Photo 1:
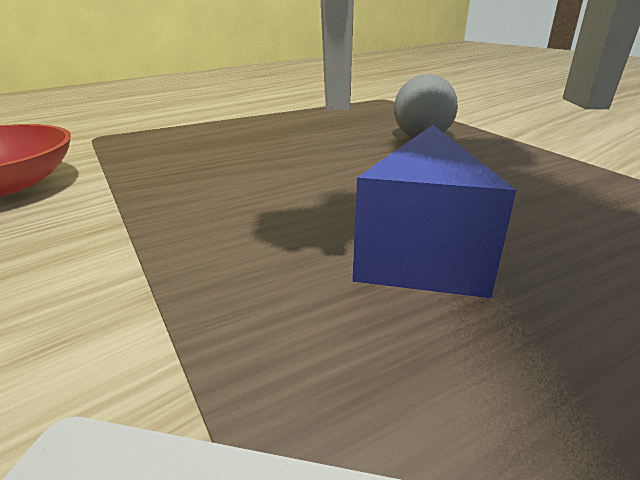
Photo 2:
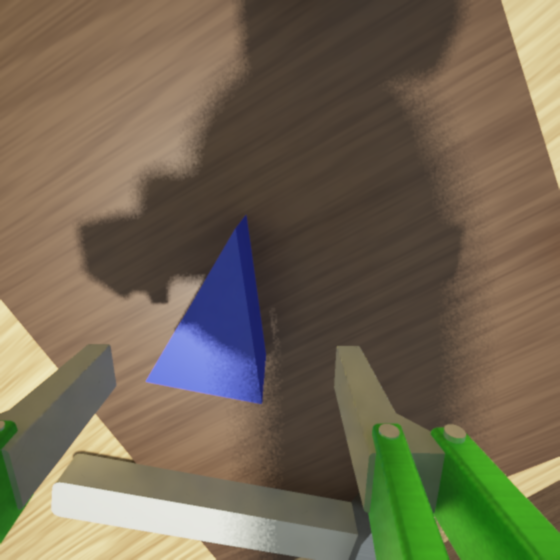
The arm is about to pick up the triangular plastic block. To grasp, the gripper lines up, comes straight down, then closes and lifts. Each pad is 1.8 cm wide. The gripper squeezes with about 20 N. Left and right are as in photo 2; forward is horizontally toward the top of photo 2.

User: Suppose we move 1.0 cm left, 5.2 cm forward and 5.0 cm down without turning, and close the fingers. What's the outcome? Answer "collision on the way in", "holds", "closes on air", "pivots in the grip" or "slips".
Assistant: holds

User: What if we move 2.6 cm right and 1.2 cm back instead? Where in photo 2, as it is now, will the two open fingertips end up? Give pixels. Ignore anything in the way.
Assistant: (187, 393) and (403, 395)

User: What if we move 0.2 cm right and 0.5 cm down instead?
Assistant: (124, 359) and (338, 360)

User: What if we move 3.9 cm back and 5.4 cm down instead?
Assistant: (168, 377) and (317, 378)

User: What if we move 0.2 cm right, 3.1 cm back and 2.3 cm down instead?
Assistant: (150, 399) and (330, 401)

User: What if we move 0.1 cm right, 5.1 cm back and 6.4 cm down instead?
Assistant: (177, 385) and (318, 386)

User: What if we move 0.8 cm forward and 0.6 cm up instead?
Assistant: (103, 355) and (338, 357)

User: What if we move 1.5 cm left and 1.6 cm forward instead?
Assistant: (65, 325) and (295, 327)
